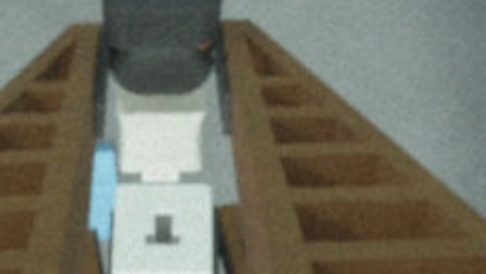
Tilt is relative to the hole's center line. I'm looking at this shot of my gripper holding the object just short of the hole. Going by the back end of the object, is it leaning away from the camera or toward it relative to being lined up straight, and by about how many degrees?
Toward the camera, 4°

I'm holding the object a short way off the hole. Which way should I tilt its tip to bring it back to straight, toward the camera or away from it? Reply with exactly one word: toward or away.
toward

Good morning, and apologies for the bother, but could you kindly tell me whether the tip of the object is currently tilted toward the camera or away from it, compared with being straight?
Away

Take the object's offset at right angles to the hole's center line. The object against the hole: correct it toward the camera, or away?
toward the camera

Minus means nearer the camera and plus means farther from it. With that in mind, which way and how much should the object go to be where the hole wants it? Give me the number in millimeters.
-2 mm

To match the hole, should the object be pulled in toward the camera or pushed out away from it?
Pulled in
